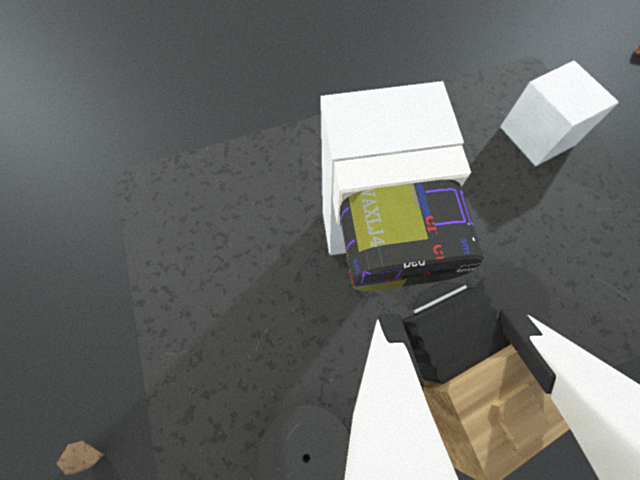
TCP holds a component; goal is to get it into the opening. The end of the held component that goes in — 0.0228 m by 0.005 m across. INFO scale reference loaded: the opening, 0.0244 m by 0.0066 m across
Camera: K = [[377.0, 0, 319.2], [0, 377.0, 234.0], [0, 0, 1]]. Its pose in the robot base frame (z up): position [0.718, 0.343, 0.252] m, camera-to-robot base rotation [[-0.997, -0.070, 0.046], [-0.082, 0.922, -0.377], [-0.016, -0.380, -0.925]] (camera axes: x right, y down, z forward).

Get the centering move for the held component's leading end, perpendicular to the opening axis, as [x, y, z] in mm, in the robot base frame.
[-4.2, -0.9, -10.5]
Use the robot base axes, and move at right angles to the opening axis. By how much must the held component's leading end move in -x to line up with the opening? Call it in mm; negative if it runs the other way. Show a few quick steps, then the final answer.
Move right ≈ 0.9 mm, along [-0.93, -0.21, 0.31]
Move away from the camera ≈ 11.3 mm, along [-0.30, -0.07, -0.95]
x: 0.9 × -0.93 + 11.3 × -0.3 = -4.2 mm
Answer: 4.2
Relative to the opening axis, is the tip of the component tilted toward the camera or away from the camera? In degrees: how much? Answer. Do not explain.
17 degrees toward
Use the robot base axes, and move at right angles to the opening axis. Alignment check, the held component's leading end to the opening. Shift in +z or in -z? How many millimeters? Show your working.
Move right ≈ 0.9 mm, along [-0.93, -0.21, 0.31]
Move away from the camera ≈ 11.3 mm, along [-0.30, -0.07, -0.95]
z: 0.9 × 0.31 + 11.3 × -0.95 = -10.5 mm
Answer: 10.5 mm -z
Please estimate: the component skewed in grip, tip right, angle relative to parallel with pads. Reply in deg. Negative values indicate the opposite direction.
-20
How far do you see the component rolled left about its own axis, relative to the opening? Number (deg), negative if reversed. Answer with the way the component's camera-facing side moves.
-13
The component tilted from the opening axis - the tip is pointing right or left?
left
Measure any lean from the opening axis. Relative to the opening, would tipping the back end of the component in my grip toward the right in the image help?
No
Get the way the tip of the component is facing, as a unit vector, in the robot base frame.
[0.46, -0.86, 0.22]
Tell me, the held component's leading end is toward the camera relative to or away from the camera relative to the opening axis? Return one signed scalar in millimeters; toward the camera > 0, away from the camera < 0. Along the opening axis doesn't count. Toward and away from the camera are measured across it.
11.3
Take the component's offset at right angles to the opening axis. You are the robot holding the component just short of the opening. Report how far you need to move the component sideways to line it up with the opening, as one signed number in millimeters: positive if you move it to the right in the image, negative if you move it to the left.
+0.9 mm
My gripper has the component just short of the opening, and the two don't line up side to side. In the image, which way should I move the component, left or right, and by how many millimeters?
Right, 0.9 mm
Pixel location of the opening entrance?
(431, 274)
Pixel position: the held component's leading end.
(432, 287)
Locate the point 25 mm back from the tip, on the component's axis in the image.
(463, 354)
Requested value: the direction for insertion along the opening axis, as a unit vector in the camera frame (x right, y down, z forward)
[-0.14, -0.92, 0.38]
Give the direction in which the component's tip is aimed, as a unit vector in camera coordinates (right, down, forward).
[-0.39, -0.91, 0.15]
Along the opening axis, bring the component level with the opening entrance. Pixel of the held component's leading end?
(427, 267)
